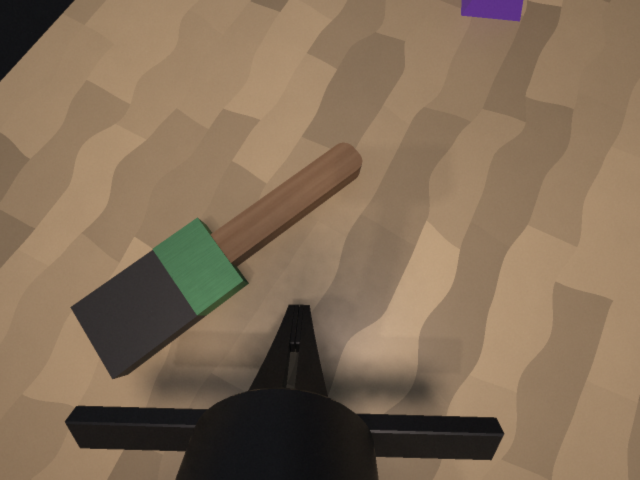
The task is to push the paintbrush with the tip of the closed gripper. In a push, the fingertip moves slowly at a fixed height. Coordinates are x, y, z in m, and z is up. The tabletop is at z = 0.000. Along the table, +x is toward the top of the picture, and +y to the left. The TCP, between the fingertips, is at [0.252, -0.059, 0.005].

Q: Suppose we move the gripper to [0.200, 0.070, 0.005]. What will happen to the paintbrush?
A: It slides along with almost no turn.

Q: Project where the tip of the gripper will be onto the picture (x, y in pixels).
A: [11, 427]
